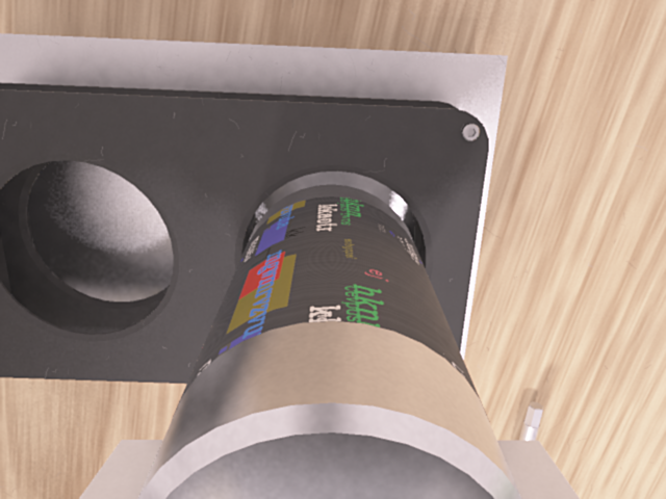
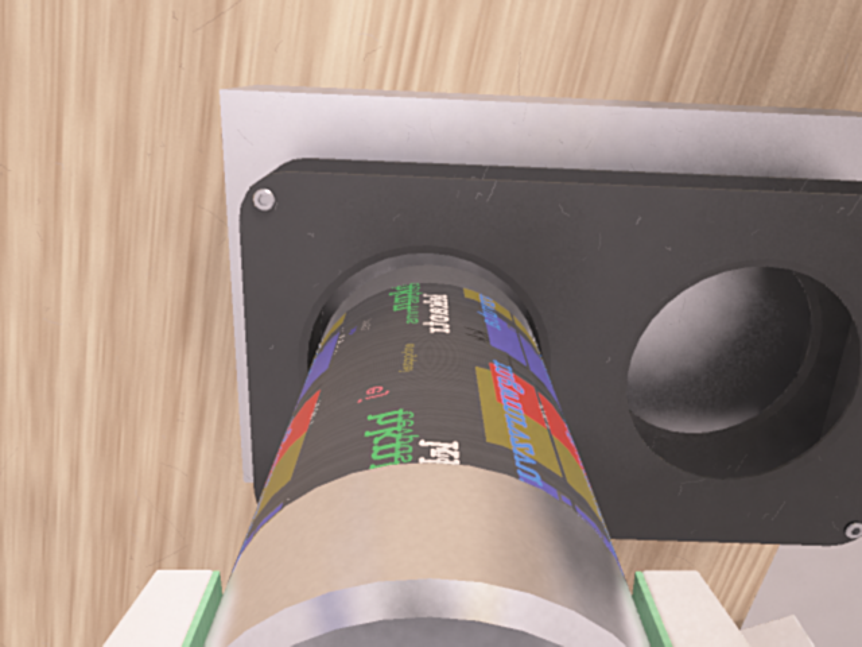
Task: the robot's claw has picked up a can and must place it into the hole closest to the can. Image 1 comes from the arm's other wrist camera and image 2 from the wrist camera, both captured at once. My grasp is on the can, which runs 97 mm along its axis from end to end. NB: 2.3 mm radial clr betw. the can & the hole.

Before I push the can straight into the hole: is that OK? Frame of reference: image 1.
Yes. It's lined up and straight, so guide it straight in.
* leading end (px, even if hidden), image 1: (331, 265)
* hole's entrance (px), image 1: (333, 263)
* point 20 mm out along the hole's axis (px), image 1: (334, 293)
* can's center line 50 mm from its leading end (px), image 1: (330, 362)
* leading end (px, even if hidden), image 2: (428, 366)
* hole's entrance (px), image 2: (424, 369)
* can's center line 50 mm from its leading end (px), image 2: (427, 501)
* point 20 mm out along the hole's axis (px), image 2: (423, 411)
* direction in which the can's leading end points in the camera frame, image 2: [0.00, -0.35, 0.94]
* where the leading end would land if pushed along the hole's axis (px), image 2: (428, 366)
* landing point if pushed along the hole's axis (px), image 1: (331, 265)
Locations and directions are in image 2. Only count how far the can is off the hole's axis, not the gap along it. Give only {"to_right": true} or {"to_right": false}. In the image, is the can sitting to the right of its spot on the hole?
{"to_right": true}
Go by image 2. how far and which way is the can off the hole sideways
0.8 mm right
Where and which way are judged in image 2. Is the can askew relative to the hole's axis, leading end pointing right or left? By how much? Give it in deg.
0.0 degrees
